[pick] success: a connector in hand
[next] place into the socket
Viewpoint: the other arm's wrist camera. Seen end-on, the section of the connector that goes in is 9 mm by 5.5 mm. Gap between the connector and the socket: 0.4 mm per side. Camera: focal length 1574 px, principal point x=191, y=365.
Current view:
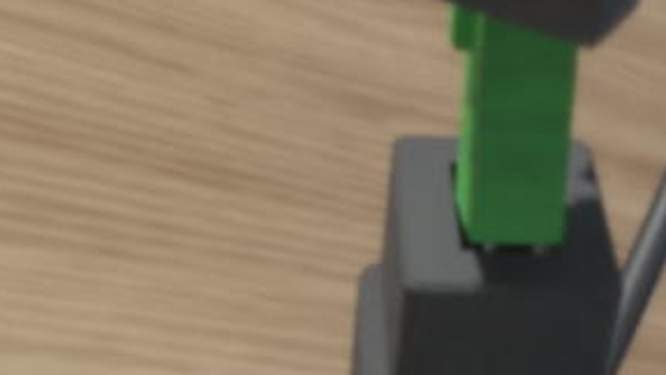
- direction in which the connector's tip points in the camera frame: [0.00, 0.93, 0.38]
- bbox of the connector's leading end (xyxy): [455, 201, 561, 245]

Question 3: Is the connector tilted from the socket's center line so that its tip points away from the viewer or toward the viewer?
toward

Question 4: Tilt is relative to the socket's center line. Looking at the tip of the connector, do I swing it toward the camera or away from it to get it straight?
Away
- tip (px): x=506, y=222

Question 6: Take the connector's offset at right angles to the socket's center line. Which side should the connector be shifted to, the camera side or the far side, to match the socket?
The far side, 4.0 mm.

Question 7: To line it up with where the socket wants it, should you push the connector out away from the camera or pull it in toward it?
Push out
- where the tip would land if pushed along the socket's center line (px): x=502, y=243
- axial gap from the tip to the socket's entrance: 1.6 mm
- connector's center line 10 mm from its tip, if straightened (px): x=529, y=85
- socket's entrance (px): x=502, y=206

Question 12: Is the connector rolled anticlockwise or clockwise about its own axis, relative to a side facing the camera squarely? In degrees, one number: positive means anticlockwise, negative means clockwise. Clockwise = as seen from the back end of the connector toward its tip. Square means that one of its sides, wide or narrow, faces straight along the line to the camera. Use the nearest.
8

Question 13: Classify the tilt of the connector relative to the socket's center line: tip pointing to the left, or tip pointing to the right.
right

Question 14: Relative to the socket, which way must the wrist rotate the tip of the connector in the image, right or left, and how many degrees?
Left, 5 degrees
